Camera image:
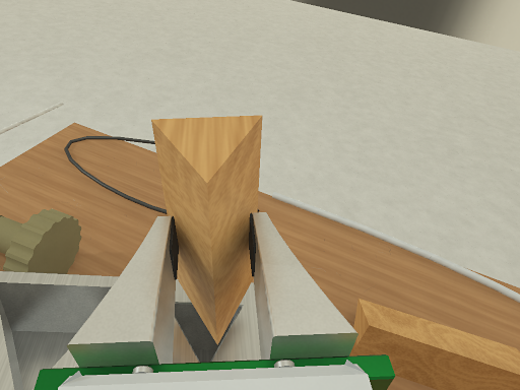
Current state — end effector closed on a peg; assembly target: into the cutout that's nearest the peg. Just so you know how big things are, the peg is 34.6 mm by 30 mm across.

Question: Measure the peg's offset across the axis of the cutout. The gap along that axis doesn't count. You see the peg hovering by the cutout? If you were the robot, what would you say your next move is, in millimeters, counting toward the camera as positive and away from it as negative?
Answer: +3.5 mm
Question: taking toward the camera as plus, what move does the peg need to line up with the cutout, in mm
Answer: +3.5 mm
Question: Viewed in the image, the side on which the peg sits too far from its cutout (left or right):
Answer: Right
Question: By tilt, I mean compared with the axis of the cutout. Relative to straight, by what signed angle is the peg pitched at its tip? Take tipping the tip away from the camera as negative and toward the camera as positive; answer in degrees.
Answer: -5°
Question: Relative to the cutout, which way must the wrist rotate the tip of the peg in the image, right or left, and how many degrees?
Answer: Left, 7 degrees
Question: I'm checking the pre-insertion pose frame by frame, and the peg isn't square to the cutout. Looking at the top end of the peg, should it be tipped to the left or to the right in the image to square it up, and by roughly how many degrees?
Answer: To the right, about 7°
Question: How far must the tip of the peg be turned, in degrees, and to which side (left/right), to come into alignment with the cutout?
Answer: 7 degrees, left
